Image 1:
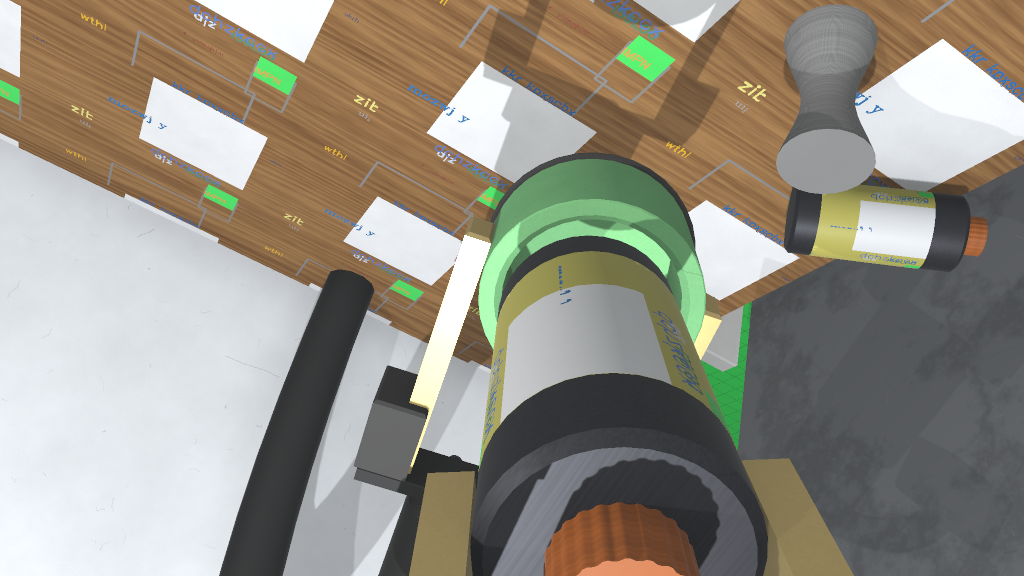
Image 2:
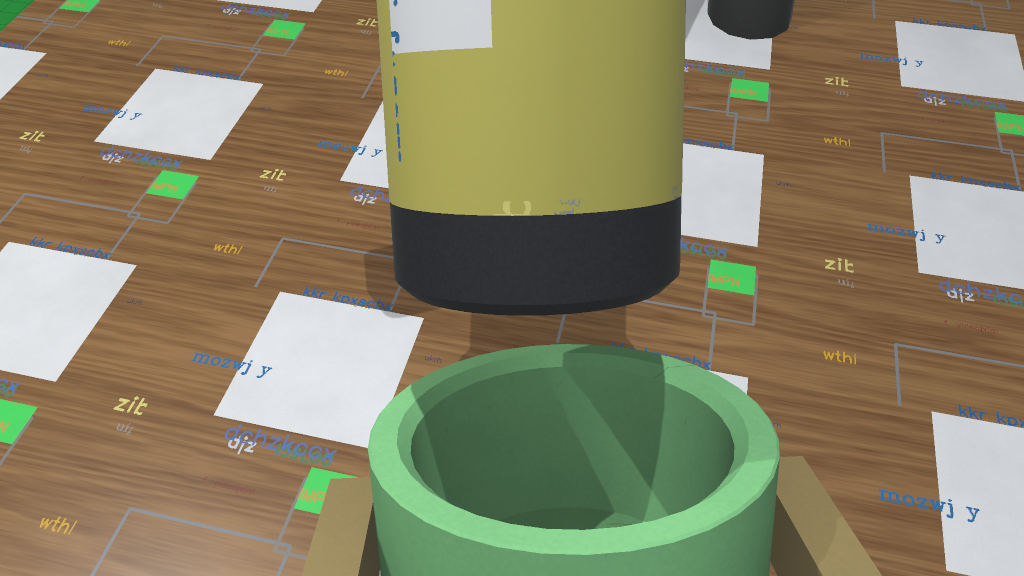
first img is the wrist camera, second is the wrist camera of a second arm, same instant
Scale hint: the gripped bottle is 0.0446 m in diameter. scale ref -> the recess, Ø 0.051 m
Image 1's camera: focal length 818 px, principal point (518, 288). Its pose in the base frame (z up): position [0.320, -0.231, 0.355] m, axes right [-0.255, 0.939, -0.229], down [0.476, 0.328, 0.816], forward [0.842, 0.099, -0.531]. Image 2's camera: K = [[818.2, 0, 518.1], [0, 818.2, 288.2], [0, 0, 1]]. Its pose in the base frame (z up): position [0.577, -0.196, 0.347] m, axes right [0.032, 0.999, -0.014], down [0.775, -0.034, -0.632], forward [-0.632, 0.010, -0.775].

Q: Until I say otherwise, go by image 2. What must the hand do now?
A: Swing the gripped bottle's rear end 6° towards the camera, pivoting on its leading end. Move the gripped bottle 5 mm right and 7 mm towards the camera. Then push it straight in.

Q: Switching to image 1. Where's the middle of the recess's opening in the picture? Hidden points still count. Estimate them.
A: (591, 306)

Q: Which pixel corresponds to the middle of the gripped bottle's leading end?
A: (586, 317)

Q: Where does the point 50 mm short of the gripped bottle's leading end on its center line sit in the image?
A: (599, 417)

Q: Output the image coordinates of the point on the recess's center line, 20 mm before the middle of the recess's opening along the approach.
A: (592, 342)

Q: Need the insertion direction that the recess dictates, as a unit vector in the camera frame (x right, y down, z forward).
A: [0.06, -0.45, 0.89]

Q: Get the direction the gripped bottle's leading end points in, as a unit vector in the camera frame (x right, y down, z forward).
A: [0.02, -0.36, 0.93]

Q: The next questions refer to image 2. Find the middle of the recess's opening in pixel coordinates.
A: (570, 423)

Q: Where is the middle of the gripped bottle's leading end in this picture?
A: (536, 281)

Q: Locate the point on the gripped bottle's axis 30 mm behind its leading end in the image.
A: (532, 87)

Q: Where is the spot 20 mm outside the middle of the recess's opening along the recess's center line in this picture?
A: (569, 306)

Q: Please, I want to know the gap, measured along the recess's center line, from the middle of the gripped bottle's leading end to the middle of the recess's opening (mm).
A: 22 mm

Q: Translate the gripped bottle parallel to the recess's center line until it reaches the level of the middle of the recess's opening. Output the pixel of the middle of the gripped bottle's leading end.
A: (539, 403)

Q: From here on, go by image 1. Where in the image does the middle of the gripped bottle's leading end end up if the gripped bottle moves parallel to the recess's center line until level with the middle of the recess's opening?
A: (585, 279)

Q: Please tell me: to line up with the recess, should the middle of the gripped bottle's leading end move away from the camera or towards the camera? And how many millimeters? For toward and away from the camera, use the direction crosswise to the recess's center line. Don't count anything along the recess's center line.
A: Away, 9 mm

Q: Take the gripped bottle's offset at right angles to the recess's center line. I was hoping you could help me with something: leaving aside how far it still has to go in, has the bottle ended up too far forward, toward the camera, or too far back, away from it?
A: forward
